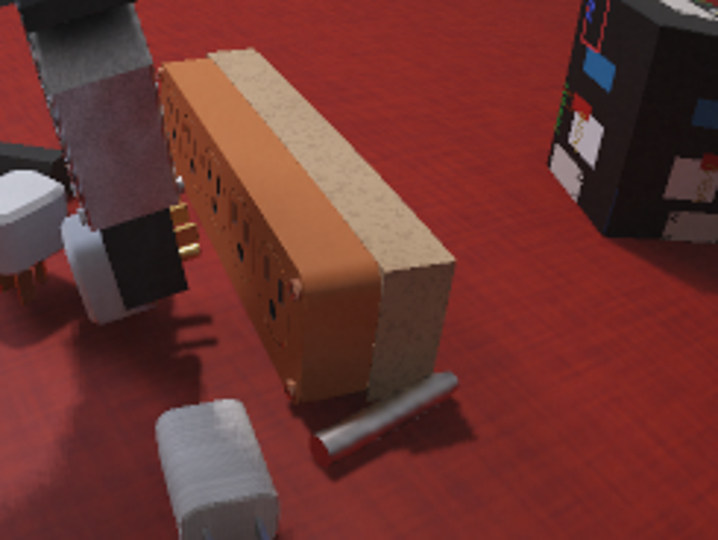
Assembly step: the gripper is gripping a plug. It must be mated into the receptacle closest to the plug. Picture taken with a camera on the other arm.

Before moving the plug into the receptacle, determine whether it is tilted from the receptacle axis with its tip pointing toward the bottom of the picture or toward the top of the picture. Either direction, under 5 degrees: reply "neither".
Up
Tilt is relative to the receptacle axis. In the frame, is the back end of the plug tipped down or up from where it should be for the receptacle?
down
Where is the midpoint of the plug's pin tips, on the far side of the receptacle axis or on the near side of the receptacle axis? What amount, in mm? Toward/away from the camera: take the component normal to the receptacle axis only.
Hard to tell from this view: somewhere between 12.0 mm to the near side and 5.0 mm to the far side. I'd look again from closer, or from another side.
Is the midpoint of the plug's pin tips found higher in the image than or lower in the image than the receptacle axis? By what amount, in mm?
Higher, 3.1 mm
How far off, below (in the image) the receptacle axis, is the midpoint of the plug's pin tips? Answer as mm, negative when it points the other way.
-3.1
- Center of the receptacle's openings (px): (240, 237)
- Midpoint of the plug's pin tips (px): (196, 234)
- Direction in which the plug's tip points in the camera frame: [0.94, -0.32, 0.11]
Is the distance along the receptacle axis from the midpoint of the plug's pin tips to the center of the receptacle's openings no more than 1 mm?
No
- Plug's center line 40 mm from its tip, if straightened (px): (72, 257)
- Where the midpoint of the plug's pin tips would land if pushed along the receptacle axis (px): (238, 227)
